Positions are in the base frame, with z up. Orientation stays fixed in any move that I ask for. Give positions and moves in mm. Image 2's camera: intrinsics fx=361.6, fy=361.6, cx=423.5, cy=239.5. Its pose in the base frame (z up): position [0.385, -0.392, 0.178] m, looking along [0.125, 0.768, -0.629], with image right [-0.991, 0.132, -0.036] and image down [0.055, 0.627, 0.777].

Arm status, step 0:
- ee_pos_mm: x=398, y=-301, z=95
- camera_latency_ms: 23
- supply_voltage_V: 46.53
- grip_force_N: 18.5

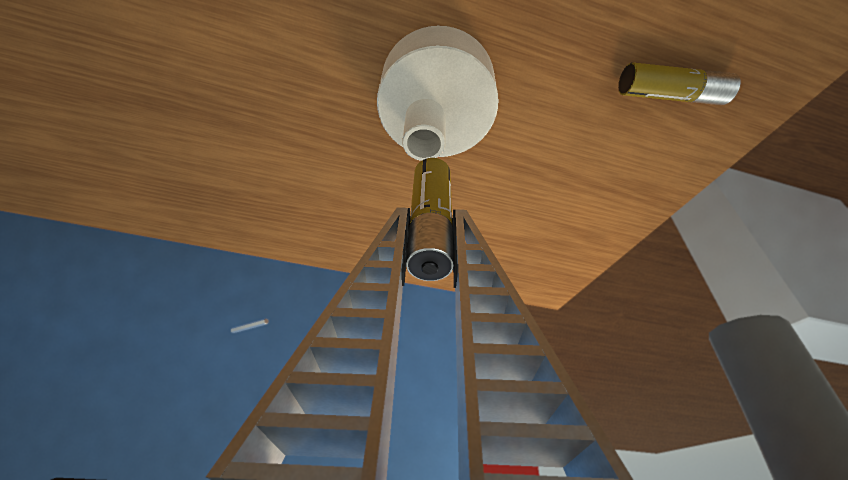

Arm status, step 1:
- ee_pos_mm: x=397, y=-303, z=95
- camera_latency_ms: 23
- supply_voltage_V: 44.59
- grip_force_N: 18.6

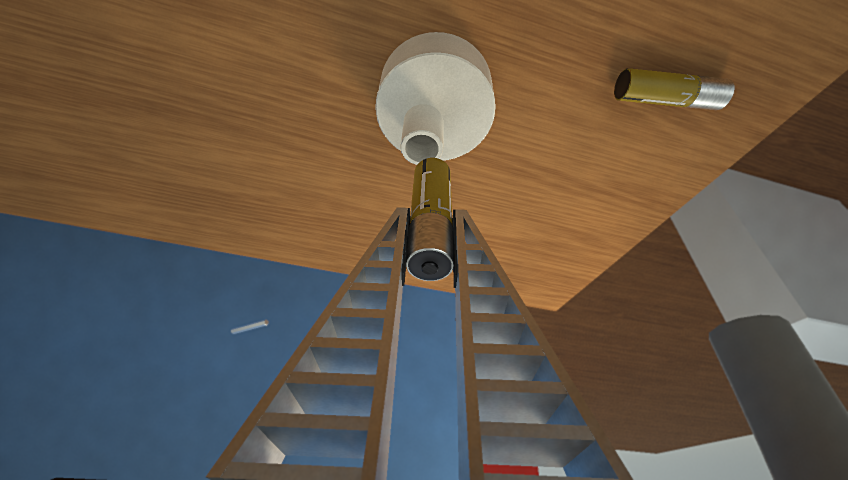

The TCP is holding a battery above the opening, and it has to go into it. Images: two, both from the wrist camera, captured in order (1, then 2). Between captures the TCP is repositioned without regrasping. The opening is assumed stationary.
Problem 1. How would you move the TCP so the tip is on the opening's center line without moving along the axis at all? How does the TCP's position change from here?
x=6, y=6, z=0

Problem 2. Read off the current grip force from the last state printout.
18.6 N

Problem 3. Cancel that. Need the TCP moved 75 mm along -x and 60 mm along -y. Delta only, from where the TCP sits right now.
x=-75, y=-60, z=0
